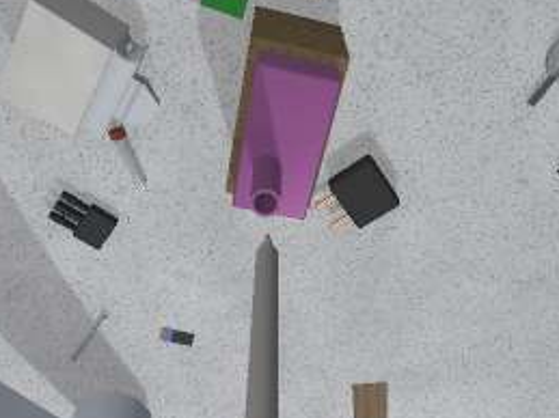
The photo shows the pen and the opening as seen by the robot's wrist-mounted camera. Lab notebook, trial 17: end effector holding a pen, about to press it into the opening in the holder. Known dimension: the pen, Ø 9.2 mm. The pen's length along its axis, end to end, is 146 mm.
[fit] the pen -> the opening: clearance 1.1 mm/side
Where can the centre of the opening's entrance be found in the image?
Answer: (265, 203)
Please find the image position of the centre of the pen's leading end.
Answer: (267, 234)
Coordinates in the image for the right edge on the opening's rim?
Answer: (277, 204)
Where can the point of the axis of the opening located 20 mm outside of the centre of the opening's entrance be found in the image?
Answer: (264, 225)
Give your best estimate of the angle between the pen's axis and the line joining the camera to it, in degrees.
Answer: 27
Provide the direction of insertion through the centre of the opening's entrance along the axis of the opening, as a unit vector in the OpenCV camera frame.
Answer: [-0.01, -0.65, 0.76]
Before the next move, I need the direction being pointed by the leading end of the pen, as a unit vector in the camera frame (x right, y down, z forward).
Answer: [-0.01, -0.59, 0.81]
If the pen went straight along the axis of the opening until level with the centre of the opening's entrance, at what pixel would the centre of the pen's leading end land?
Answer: (269, 200)
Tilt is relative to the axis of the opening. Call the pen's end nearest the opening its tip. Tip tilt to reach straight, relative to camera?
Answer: 4° toward the camera.
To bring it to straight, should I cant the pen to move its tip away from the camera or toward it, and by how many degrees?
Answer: Tip toward the camera, 4°
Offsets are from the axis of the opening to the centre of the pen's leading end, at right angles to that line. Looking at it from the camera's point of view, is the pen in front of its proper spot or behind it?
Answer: front
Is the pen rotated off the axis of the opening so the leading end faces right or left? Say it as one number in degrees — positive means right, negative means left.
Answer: 0
